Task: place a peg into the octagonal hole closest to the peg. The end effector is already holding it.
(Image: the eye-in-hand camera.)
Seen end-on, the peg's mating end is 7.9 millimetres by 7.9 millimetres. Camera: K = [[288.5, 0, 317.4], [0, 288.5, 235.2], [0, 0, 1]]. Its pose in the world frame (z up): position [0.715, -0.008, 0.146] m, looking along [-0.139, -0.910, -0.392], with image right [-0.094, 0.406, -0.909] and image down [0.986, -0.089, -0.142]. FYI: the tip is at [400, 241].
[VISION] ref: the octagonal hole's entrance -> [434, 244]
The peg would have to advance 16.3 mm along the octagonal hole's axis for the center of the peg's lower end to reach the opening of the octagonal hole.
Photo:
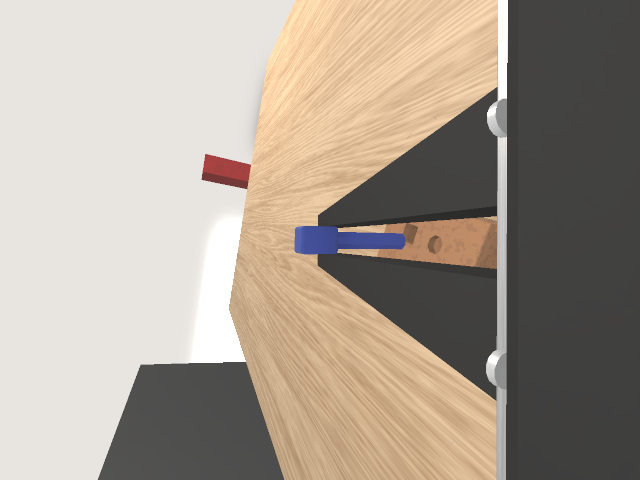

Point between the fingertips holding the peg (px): [328, 240]
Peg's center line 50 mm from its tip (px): [307, 240]
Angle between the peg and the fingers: 90°
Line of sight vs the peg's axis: 53°
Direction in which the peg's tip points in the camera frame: [0.94, 0.02, 0.35]
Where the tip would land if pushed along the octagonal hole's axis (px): [425, 245]
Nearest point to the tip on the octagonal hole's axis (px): [409, 240]
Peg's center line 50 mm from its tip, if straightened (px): [310, 226]
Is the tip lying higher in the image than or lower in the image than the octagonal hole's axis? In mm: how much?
Lower, 1.2 mm
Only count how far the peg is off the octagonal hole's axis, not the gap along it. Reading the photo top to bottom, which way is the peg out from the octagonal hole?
Toward the bottom
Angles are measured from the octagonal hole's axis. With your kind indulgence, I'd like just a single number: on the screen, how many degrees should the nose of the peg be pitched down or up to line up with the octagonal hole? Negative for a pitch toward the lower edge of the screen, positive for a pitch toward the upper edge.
-7°
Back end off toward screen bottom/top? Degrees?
Toward screen bottom, 7°
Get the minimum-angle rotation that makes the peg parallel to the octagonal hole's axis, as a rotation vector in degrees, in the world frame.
[-3, -7, 0]
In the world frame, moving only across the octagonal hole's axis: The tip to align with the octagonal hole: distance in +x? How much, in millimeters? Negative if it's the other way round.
0.0
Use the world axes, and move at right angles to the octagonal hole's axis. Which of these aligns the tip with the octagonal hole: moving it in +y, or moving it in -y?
+y
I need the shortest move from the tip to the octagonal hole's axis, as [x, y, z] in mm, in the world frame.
[0.0, 6.4, 0.0]
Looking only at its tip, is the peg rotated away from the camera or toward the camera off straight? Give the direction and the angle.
Toward the camera, 2°
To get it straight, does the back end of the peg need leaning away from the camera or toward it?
Toward the camera
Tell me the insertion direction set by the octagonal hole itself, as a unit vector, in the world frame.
[0.00, 0.00, -1.00]
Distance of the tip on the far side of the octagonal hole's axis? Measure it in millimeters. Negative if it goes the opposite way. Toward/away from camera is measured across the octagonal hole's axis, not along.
6.2
